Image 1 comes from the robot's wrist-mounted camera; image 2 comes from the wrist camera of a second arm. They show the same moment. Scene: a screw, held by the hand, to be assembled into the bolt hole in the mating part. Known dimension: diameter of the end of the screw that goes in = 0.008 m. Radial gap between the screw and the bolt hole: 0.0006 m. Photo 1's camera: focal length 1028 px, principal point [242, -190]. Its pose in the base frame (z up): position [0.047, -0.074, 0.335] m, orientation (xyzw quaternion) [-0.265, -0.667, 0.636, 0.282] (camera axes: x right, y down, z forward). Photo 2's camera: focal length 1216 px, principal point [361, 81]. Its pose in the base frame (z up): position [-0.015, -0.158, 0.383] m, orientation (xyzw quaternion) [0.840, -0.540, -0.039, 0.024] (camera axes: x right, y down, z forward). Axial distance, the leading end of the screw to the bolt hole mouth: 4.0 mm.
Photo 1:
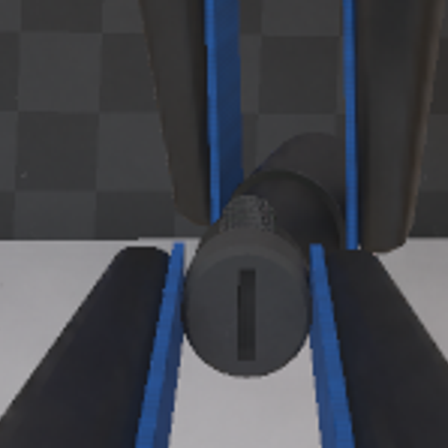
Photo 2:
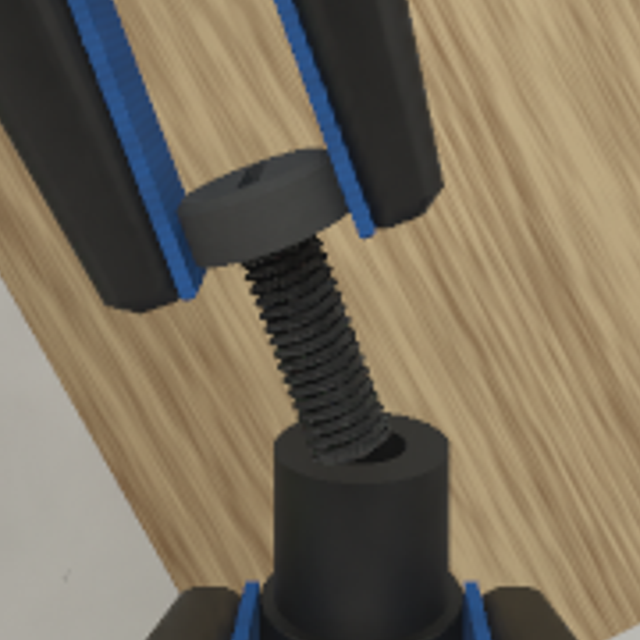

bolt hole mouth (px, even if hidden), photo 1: [251, 277]
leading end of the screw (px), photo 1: [248, 221]
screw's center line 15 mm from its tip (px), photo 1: [247, 268]
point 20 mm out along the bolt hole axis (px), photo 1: [197, 343]
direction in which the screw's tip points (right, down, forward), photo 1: [0.01, 0.01, 1.00]
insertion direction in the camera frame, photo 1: [0.34, 0.01, 0.94]
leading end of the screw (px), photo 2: [351, 444]
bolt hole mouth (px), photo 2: [361, 444]
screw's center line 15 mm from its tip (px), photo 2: [297, 296]
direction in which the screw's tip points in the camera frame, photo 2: [0.33, 0.94, 0.10]
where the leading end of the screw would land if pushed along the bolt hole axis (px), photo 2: [351, 486]
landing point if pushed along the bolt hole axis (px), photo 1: [257, 211]
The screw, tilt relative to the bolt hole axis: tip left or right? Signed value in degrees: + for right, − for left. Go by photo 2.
19
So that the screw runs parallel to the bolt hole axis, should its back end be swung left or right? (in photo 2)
right
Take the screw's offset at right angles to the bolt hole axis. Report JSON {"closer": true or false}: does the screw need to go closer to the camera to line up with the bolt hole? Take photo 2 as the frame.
{"closer": false}
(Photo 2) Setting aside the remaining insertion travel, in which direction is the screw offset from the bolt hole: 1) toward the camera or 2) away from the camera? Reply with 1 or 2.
1
